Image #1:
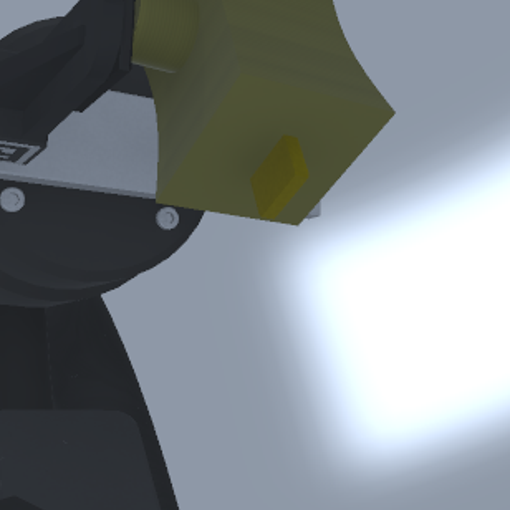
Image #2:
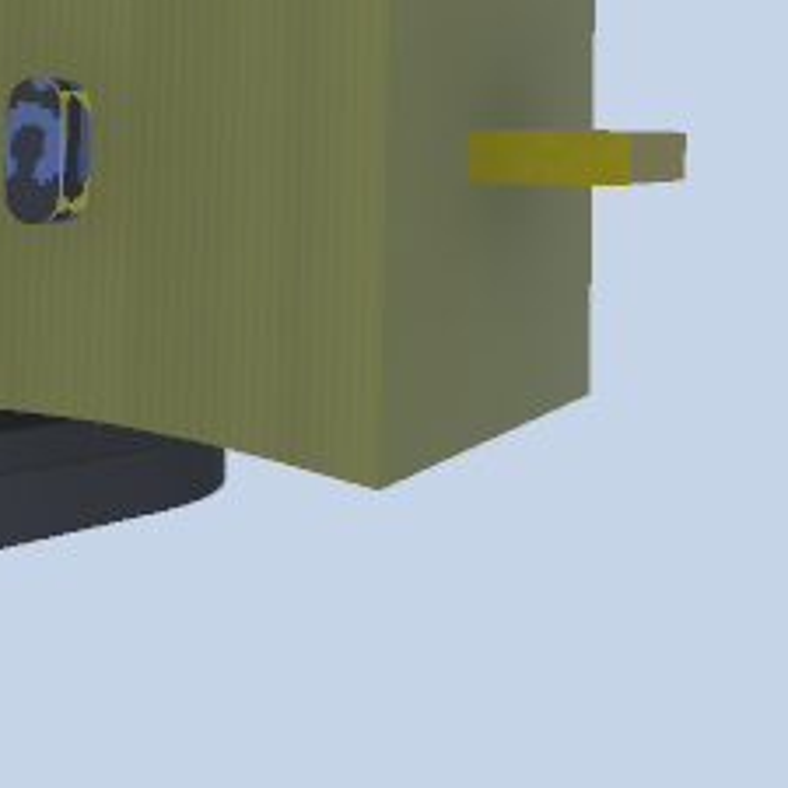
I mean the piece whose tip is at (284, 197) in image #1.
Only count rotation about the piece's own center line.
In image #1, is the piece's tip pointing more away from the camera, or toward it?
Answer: Toward
